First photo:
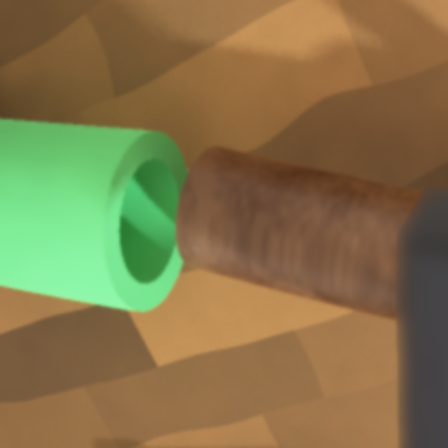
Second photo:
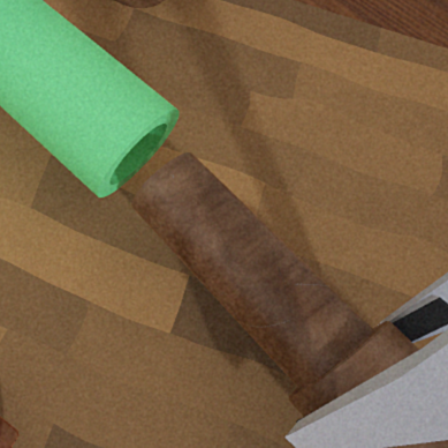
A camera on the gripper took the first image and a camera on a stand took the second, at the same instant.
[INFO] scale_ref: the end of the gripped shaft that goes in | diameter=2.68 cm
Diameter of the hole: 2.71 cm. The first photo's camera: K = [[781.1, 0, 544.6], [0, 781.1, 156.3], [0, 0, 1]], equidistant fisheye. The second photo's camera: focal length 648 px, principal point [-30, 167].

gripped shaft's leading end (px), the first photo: [205, 206]
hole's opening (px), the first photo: [151, 221]
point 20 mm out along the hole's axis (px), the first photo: [233, 231]
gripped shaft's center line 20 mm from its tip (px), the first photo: [288, 227]
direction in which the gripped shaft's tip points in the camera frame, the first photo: [-0.98, -0.20, 0.03]
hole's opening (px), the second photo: [138, 154]
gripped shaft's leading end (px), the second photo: [162, 181]
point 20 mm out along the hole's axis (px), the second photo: [184, 194]
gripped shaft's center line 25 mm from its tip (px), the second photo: [215, 235]
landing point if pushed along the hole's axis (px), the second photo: [138, 160]
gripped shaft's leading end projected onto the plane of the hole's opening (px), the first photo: [163, 202]
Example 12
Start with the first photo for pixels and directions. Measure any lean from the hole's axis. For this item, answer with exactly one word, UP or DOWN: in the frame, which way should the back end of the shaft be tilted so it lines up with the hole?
UP
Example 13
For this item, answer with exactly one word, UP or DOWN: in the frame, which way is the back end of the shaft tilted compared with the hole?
DOWN
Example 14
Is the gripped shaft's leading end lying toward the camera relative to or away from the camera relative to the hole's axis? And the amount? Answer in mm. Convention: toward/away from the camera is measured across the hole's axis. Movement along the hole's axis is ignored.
away, 4.8 mm
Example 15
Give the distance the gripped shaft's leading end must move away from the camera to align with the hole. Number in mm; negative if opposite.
-4.8
